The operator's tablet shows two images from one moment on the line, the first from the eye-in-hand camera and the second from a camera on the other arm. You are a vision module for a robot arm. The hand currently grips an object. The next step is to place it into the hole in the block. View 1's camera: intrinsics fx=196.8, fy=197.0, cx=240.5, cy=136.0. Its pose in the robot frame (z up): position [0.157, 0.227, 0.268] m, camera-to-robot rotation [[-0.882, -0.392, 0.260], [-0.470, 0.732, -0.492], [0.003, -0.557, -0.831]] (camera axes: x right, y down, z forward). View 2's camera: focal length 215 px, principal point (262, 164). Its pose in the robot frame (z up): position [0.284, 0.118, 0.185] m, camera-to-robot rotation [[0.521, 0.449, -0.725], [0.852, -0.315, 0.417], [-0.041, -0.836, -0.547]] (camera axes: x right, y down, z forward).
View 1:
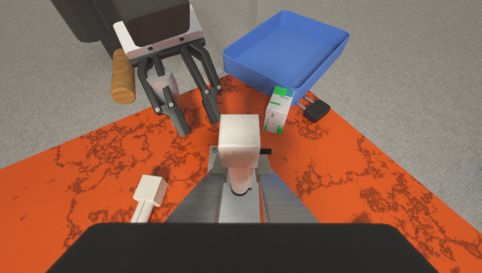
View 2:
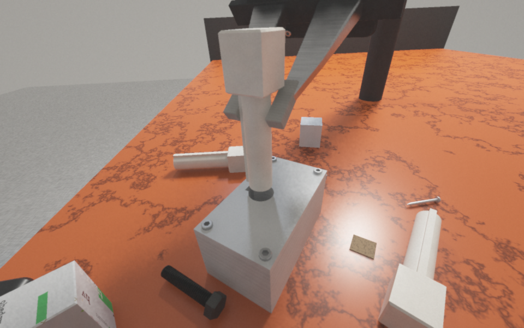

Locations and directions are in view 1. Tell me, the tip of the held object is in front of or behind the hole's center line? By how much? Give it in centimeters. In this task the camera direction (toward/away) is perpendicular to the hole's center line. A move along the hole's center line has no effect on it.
In front, 0.1 cm
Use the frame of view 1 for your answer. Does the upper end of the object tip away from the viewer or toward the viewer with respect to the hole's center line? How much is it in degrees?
0 degrees
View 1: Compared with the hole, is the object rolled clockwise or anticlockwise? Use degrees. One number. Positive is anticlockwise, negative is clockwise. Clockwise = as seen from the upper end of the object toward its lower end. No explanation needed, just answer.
0
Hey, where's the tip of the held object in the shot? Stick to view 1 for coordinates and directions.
(239, 185)
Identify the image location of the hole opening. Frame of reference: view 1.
(239, 187)
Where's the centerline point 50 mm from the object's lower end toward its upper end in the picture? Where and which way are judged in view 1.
(239, 160)
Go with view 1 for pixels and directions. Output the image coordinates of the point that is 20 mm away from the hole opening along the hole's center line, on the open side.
(239, 178)
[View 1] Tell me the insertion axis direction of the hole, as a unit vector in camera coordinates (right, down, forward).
[0.00, 0.56, 0.83]
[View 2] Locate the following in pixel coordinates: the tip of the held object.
(260, 184)
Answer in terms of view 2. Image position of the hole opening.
(261, 192)
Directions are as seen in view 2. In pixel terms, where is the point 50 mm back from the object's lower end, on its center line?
(256, 110)
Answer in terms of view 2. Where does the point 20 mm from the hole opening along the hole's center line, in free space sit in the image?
(259, 168)
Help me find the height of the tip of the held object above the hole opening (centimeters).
0.7 cm
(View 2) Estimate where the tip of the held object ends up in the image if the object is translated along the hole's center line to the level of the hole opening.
(261, 191)
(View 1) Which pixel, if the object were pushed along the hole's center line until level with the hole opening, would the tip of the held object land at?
(239, 187)
